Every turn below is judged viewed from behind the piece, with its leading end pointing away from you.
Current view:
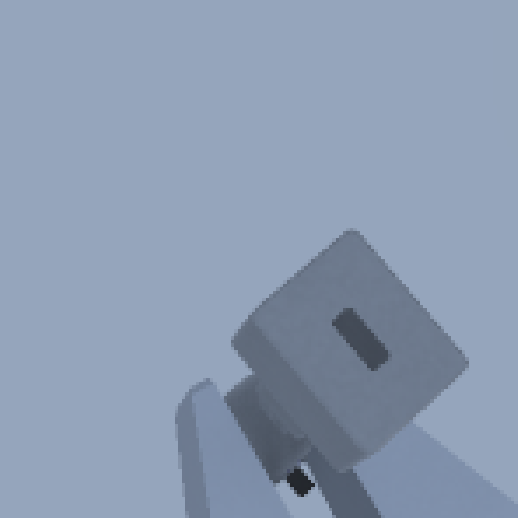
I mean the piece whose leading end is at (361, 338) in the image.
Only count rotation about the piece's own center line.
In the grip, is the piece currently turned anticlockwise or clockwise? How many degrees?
clockwise, 11 degrees
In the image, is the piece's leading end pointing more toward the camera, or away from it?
toward
